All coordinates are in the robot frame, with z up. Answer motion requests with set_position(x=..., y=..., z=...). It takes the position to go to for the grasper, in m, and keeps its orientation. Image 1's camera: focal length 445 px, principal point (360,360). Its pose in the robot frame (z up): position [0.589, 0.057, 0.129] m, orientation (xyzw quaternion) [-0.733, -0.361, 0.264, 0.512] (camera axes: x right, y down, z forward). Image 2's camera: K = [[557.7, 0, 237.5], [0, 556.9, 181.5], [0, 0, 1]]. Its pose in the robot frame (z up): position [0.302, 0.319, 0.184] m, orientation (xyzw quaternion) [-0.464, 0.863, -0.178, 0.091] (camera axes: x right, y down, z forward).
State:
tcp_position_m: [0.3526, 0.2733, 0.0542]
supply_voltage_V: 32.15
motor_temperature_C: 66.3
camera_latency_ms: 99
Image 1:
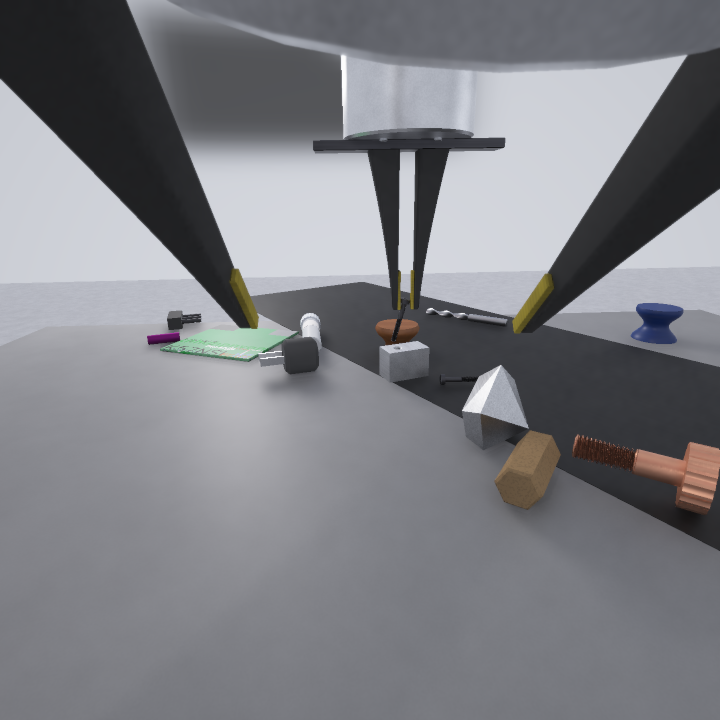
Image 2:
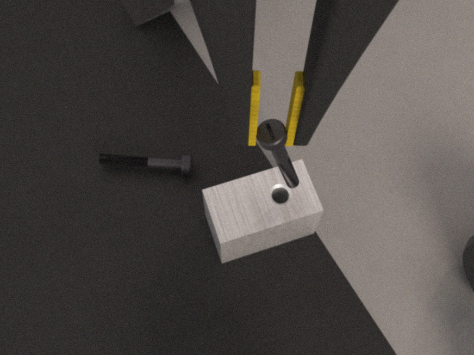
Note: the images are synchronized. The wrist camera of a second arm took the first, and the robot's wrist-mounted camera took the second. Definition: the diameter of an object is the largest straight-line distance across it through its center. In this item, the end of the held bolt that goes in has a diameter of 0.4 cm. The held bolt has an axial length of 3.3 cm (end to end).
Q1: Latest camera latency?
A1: 99 ms
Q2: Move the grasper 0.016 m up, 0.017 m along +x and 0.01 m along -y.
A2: set_position(x=0.3696, y=0.2633, z=0.0702)
